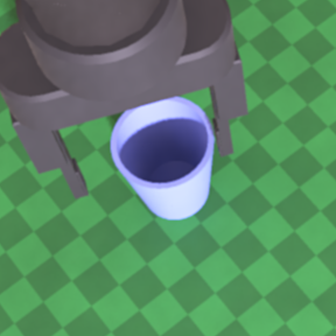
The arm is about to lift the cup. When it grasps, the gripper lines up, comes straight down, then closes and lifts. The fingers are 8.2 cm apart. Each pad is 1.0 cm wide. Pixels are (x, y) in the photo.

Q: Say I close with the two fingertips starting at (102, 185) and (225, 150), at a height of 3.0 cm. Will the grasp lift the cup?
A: Yes
